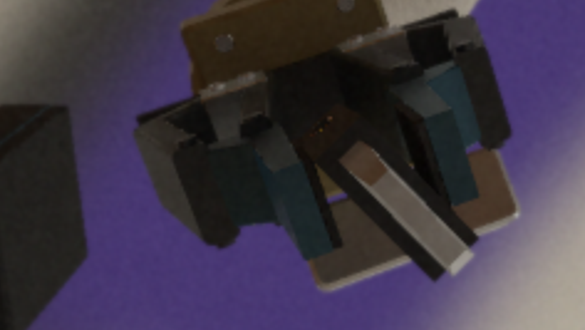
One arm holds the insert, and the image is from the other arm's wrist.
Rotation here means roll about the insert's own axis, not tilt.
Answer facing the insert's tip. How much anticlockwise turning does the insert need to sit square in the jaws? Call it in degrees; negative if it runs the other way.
-25
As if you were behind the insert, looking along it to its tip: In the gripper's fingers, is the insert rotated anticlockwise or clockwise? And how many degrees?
clockwise, 25°
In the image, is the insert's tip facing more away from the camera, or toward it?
toward
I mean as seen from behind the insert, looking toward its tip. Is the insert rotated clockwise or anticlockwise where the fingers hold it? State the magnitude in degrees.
clockwise, 25°
